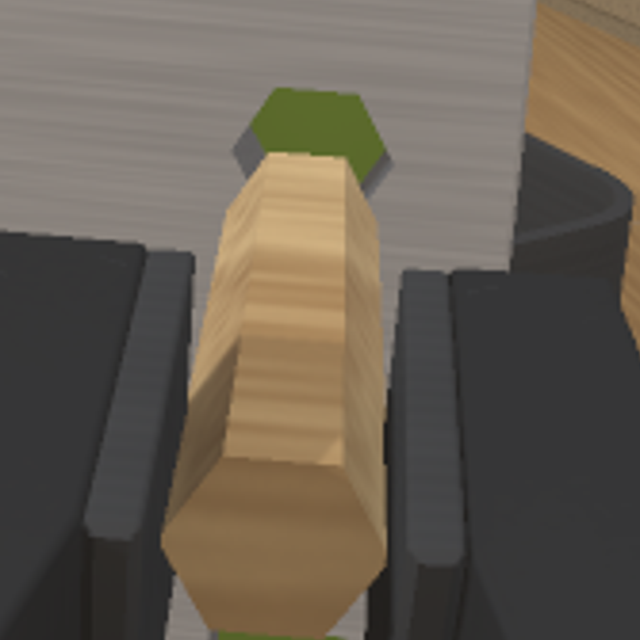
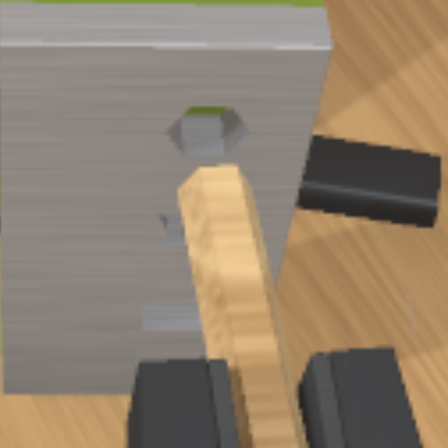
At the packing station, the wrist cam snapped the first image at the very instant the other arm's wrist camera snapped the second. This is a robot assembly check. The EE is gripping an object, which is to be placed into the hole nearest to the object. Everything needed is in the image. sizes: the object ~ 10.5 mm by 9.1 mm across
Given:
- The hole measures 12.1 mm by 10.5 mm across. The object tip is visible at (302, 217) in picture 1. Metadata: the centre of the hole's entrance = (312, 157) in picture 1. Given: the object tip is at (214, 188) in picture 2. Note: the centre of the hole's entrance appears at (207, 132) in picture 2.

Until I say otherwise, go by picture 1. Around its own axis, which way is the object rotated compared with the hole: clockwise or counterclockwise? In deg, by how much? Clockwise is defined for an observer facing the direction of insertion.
1° clockwise
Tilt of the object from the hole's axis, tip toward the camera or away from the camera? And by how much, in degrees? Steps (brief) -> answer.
If it were straight, the object would be seen about 23° from end-on
It's seen about 18° from end-on
Its back end leans 23 - 18 = 5° toward the camera, so its tip points away from the camera
Answer: 5° away
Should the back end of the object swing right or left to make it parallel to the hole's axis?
Left
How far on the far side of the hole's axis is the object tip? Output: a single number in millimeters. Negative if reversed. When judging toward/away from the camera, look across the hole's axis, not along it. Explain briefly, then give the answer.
Picture 1: tip at (302, 217), hole at (312, 157)
Picture 2: tip at (214, 188), hole at (207, 132)
Let g be the gap along the axis, d the offset away from picture 1's camera, and s the offset to the right in picture 1
s ≈ 0.4 mm
In picture 1 it looks 4.2 mm out along the axis: 0.36 g + 0.93 d = 4.2
In picture 2 it looks 7.9 mm out along the axis: 0.76 g + 0.61 d + 0.23 s = 7.9
Solving: g = 9.6 mm, d = 0.8 mm
Answer: 0.8
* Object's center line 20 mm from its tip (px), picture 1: (293, 324)
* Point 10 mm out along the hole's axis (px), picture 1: (298, 207)
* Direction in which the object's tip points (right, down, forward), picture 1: [0.09, -0.22, 0.97]
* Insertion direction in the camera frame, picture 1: [0.17, -0.28, 0.94]
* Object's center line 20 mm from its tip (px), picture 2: (237, 302)
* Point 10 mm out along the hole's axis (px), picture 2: (213, 187)
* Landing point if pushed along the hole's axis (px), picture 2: (209, 135)
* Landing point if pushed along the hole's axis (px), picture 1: (315, 168)
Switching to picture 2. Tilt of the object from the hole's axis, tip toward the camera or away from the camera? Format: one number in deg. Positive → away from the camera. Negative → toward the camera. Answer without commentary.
3
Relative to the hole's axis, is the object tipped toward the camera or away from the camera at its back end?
Toward
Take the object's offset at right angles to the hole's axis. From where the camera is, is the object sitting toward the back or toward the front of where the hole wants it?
back
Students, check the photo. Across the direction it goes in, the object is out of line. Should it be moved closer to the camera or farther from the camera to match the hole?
Closer
